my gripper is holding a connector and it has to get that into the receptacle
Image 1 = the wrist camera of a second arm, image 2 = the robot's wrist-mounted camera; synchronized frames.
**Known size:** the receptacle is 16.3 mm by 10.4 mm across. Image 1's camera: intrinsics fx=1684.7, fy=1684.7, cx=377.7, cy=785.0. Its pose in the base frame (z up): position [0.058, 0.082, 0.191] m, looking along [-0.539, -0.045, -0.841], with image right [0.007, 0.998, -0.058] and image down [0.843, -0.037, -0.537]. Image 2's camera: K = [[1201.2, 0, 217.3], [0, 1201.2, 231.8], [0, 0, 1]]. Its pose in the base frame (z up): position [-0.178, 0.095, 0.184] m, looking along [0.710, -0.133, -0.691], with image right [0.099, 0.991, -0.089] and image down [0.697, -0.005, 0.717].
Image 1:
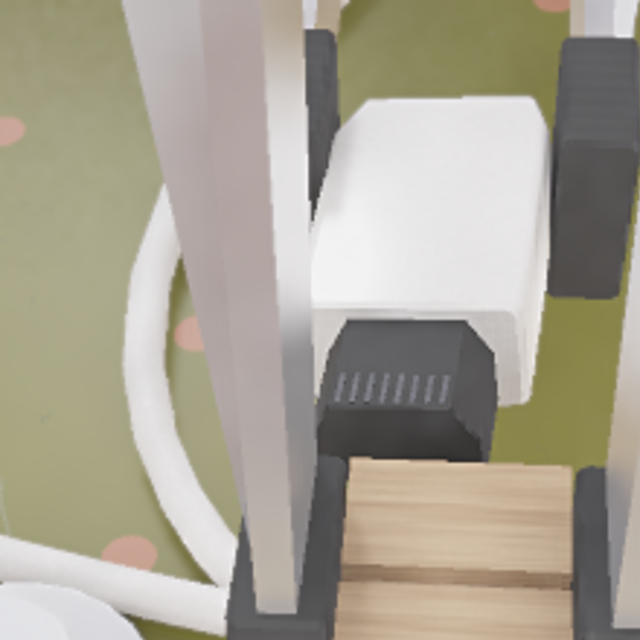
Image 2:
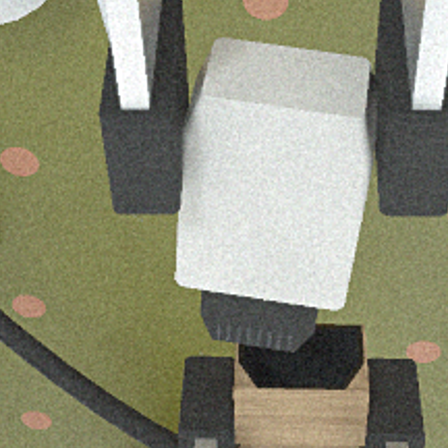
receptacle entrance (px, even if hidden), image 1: (458, 511)
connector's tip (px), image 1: (395, 446)
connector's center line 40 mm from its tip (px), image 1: (449, 162)
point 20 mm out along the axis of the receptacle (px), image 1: (465, 358)
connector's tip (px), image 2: (257, 318)
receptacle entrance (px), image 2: (300, 355)
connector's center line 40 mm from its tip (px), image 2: (284, 98)
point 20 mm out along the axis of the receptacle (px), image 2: (303, 257)
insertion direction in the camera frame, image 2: [0.03, 0.72, 0.69]
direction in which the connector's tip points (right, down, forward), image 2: [-0.05, 0.68, 0.73]
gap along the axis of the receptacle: 7.8 mm
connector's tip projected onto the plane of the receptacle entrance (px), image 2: (258, 355)
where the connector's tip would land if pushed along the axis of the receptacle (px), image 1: (390, 509)

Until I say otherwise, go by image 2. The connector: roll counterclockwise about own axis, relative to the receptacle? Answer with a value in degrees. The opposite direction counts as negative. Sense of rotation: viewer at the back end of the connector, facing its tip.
-7

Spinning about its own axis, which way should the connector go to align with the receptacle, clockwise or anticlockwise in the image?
It should go anticlockwise.

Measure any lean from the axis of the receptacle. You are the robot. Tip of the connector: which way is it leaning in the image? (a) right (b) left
b

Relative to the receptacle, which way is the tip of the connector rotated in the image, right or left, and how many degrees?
Left, 5 degrees

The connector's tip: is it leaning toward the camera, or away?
away

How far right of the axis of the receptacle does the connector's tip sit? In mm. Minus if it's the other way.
-6.1

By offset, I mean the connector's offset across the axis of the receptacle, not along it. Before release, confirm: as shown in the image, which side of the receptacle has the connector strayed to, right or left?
Left
